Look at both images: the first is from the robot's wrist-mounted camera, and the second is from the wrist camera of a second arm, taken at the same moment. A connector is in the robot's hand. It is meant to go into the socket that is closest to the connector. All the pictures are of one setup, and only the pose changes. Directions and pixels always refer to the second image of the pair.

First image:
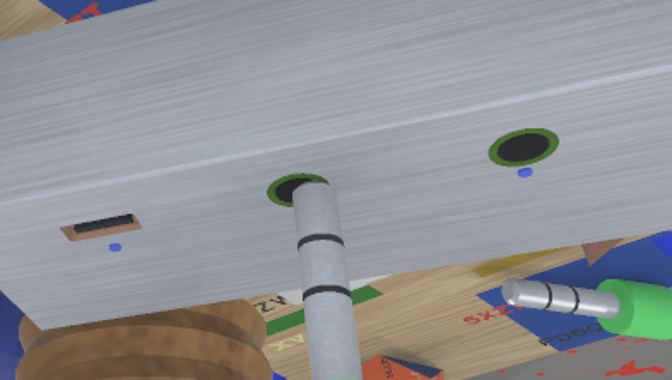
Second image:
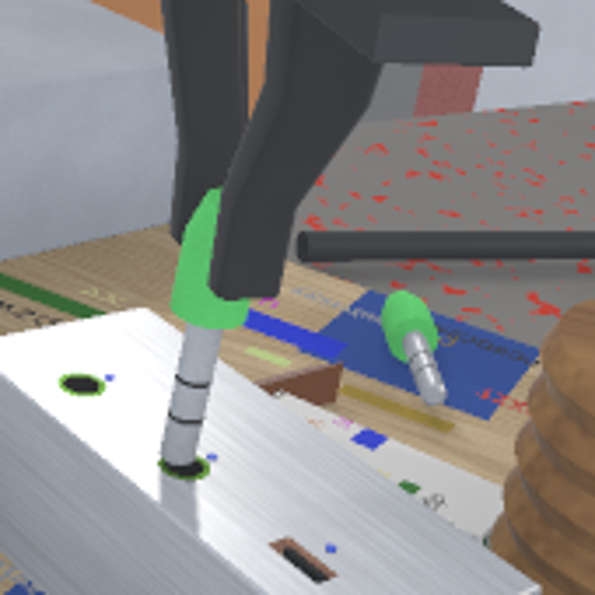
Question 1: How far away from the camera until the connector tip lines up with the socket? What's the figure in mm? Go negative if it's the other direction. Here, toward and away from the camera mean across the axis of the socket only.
-1.6

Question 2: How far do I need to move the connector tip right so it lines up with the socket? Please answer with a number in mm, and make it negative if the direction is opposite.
1.6

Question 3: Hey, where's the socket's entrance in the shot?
(184, 466)

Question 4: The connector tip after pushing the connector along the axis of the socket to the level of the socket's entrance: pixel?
(176, 460)

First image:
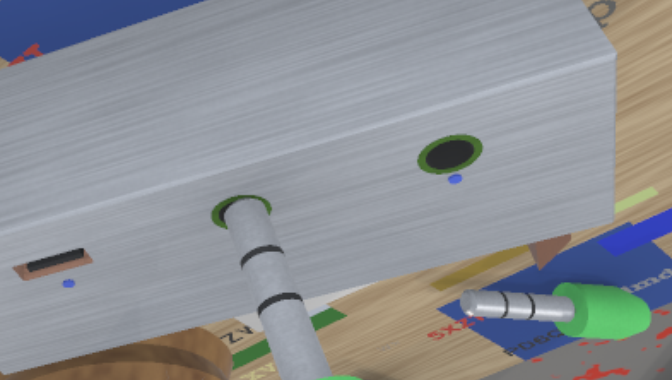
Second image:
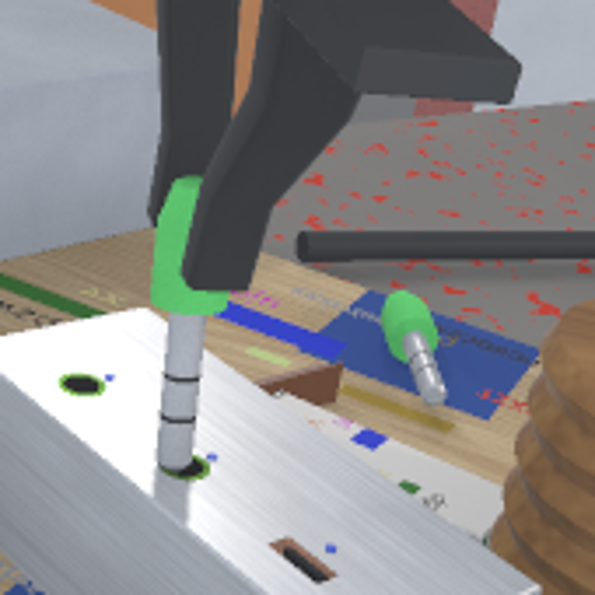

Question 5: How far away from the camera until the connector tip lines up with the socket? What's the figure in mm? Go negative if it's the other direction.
0.9

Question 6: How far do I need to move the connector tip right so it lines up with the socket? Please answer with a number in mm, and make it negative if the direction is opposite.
2.0

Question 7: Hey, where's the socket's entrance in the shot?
(184, 466)

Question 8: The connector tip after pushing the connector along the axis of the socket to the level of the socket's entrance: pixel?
(172, 466)

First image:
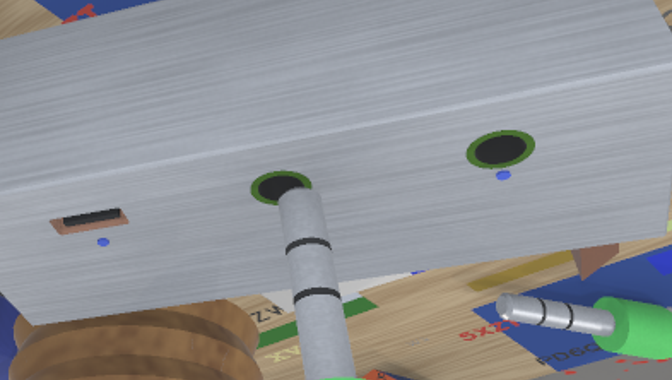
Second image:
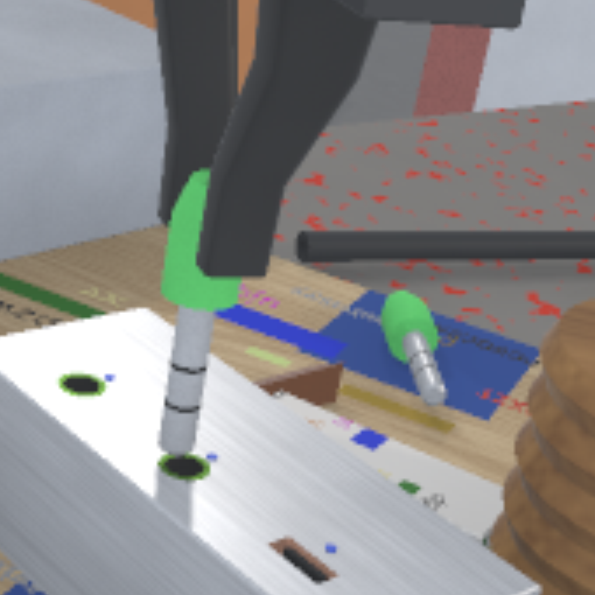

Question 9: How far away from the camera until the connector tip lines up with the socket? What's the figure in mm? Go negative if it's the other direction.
-1.6

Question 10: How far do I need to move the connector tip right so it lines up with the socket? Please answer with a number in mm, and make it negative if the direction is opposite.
2.0

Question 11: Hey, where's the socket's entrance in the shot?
(184, 466)

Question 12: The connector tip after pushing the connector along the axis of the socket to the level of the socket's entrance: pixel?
(173, 459)

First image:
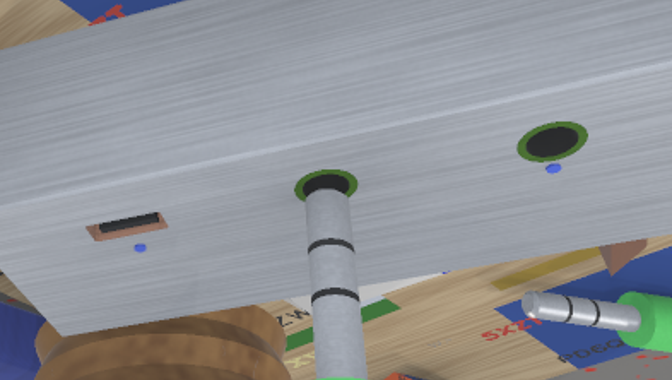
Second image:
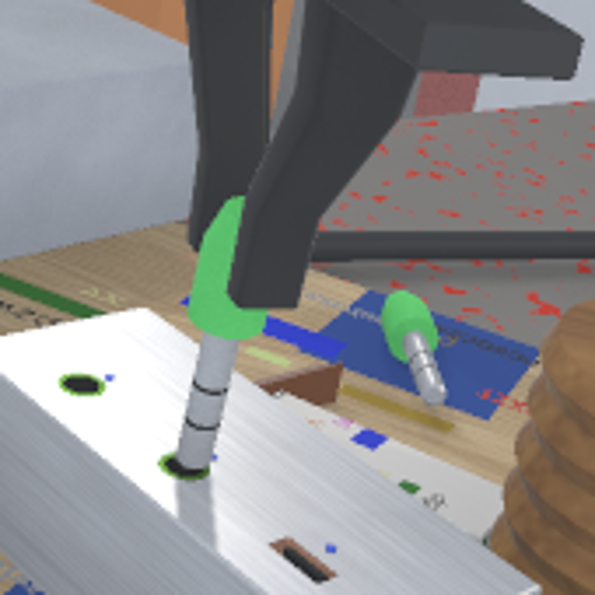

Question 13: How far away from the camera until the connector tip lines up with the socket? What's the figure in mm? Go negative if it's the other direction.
-0.8

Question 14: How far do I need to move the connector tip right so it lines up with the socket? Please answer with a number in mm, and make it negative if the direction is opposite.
-1.2

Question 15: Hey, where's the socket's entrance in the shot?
(184, 466)

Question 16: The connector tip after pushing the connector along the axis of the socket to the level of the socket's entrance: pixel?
(191, 465)

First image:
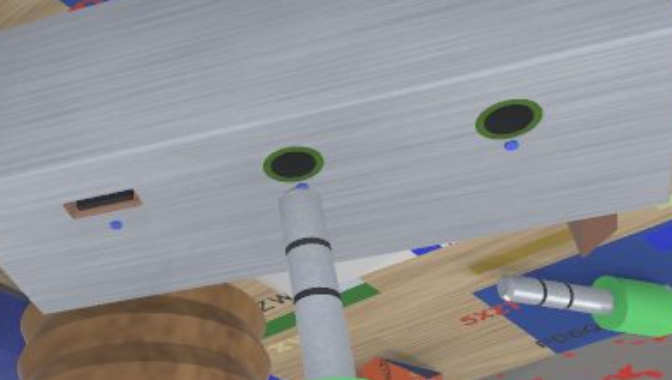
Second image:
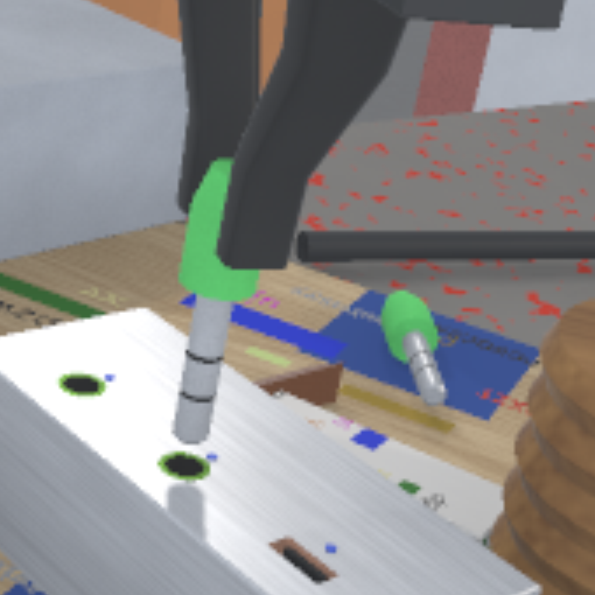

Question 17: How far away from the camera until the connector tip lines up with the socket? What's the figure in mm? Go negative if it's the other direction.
0.0

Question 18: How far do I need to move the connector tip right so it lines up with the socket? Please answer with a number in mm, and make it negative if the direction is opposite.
0.0

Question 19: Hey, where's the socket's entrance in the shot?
(184, 466)

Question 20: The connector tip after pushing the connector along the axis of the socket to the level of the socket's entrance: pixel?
(184, 466)
